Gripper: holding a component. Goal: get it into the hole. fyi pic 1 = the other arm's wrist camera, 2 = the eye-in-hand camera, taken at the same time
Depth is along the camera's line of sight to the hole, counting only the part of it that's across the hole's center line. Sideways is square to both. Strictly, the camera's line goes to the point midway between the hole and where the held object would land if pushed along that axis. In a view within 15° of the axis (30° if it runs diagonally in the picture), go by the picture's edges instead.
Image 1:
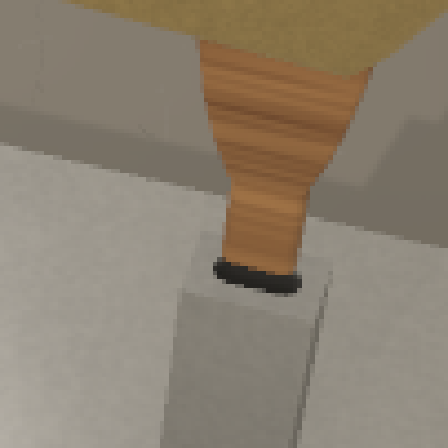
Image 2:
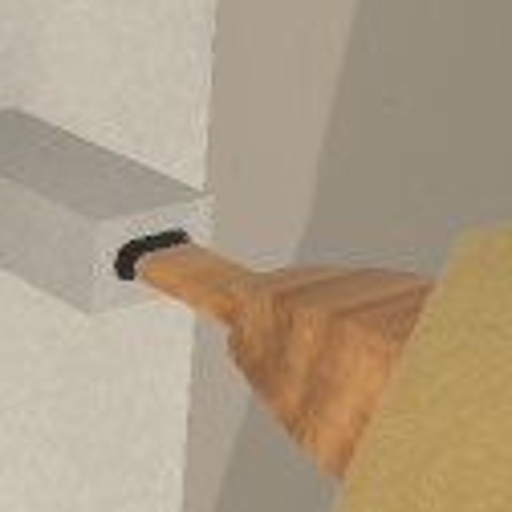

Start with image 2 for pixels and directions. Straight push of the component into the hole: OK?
Yes. It's lined up and straight, so push it straight in.
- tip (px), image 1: (258, 260)
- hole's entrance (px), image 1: (257, 275)
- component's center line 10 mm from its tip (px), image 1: (279, 131)
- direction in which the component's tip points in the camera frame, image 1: [0.00, 0.52, 0.85]
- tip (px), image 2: (165, 260)
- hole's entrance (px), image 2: (153, 254)
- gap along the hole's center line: 1 mm
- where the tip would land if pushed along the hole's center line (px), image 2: (151, 253)
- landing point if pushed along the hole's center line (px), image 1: (256, 274)
